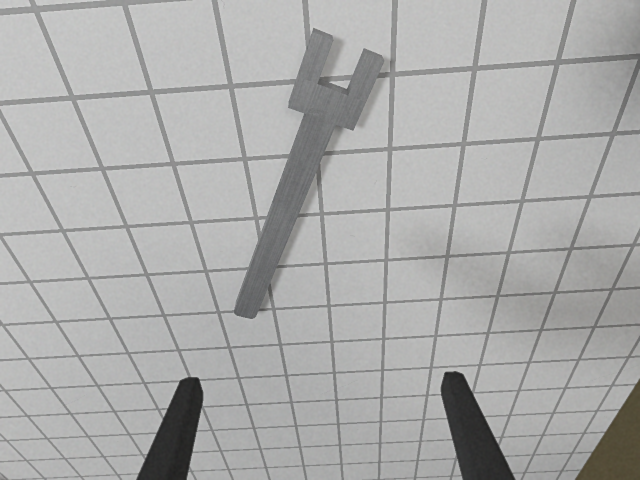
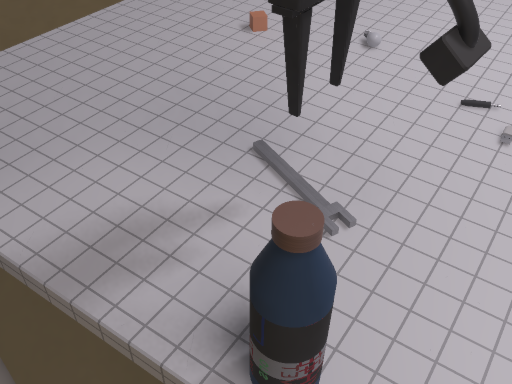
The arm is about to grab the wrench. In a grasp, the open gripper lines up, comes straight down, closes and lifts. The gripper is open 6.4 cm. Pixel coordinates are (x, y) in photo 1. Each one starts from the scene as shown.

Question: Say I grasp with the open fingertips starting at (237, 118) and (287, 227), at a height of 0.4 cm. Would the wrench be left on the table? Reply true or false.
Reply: true

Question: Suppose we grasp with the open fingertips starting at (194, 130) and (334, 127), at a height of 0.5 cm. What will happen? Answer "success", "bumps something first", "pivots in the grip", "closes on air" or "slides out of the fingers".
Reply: bumps something first
